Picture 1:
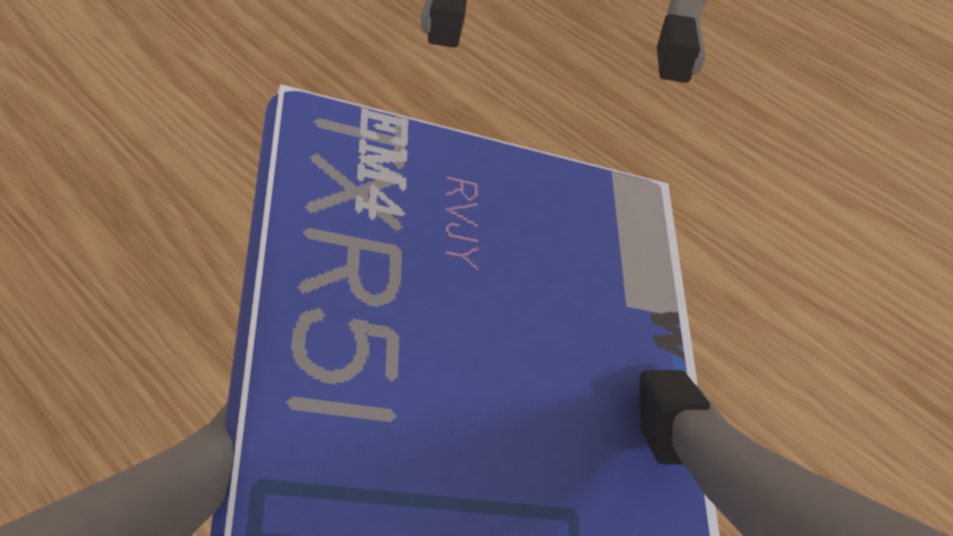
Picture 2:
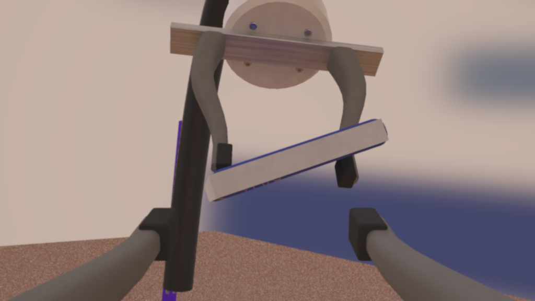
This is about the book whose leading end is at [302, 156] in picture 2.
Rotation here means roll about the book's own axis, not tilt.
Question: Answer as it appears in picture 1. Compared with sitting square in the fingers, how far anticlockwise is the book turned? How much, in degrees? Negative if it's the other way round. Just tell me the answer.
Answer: -23.3

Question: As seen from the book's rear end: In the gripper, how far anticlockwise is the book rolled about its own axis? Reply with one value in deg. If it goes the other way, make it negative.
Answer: -23.3

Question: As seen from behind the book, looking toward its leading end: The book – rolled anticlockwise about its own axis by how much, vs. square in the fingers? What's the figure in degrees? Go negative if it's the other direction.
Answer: -23.3

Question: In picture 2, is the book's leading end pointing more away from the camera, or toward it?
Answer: toward
